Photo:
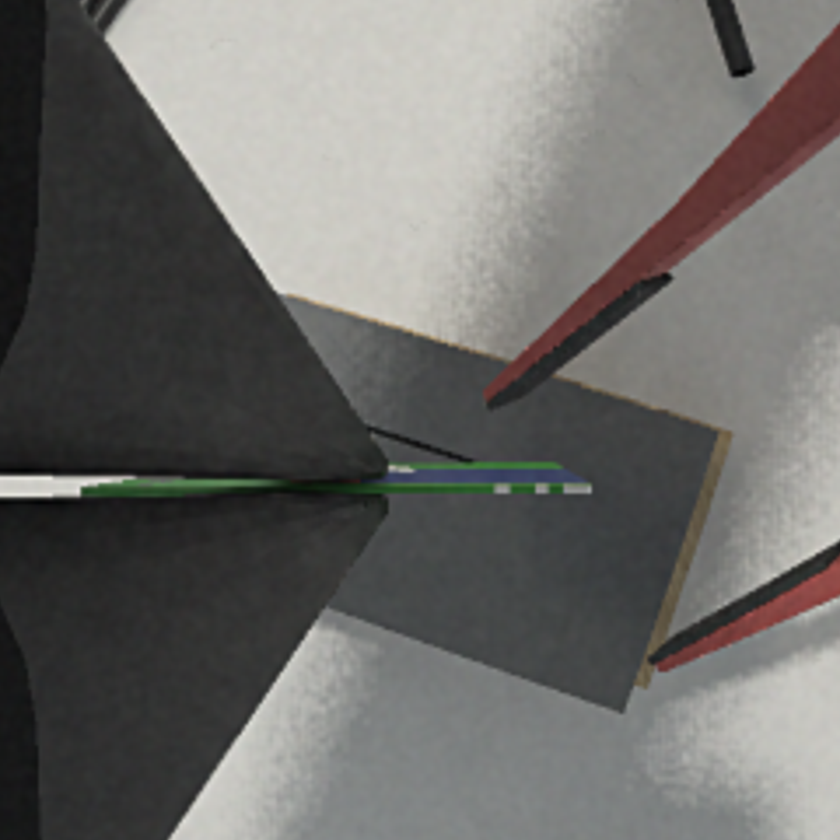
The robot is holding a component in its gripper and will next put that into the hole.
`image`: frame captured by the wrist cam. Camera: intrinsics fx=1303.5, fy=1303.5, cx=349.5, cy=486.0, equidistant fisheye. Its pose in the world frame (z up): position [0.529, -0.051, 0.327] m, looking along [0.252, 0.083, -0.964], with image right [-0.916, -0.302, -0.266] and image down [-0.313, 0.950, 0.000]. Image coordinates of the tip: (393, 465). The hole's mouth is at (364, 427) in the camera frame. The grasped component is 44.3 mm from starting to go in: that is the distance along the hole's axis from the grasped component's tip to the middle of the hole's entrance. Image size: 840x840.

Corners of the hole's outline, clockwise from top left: (251, 387), (485, 463), (483, 469), (249, 392)
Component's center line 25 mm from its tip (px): (381, 470)
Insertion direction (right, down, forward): [0.27, 0.00, 0.96]
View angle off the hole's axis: 15°
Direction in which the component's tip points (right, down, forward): [0.11, -0.04, 0.99]
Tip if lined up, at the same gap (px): (299, 415)
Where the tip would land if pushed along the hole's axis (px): (444, 469)

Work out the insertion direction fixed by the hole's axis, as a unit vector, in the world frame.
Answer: [0.00, 0.00, -1.00]

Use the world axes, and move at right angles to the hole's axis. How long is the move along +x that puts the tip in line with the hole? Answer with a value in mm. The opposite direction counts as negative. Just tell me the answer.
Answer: 18.6

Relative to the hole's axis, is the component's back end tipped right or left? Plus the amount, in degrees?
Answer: 9° right

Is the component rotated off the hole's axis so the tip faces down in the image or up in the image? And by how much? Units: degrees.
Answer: 3° up

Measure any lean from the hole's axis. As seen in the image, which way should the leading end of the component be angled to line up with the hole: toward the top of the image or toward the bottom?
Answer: bottom

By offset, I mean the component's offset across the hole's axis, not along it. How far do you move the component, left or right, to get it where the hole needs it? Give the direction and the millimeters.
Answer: 16.8 mm left

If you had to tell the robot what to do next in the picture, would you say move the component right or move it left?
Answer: I'd say move it left.

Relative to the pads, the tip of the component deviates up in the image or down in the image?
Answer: Up

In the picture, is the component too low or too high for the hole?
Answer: It's too low in the picture.

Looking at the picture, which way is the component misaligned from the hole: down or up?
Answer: Down

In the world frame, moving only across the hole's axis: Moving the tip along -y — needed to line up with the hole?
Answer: Yes

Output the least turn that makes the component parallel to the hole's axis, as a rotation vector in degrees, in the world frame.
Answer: [0, 9, 0]

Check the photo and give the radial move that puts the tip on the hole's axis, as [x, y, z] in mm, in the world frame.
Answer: [18.6, -3.0, 0.0]

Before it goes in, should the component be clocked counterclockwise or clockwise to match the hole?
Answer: clockwise

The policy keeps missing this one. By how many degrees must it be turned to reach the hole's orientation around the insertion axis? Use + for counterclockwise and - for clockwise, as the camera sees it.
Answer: -18°
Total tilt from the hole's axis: 9°
